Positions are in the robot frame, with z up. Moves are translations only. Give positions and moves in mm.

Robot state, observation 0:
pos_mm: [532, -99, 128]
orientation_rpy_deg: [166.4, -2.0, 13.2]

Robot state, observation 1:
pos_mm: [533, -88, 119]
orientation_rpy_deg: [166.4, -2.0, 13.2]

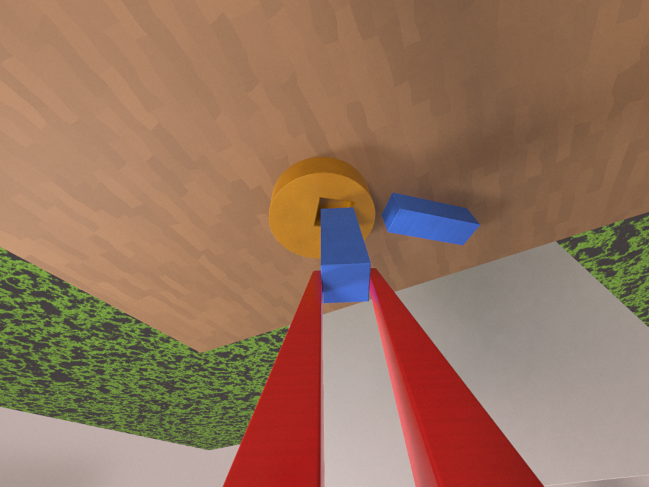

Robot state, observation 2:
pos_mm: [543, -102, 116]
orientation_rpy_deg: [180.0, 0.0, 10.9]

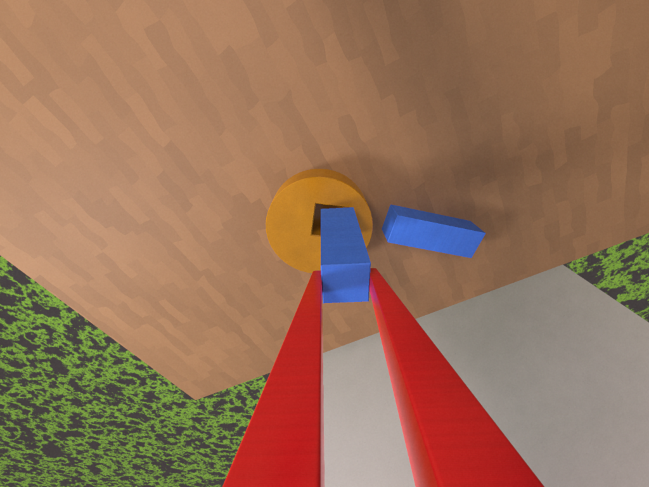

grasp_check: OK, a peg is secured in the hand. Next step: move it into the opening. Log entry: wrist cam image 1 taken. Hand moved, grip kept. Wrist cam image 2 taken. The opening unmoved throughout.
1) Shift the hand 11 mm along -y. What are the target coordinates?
[543, -113, 116]

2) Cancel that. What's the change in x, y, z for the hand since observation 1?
[10, -14, -3]

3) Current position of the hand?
[543, -102, 116]

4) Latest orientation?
[180.0, 0.0, 10.9]
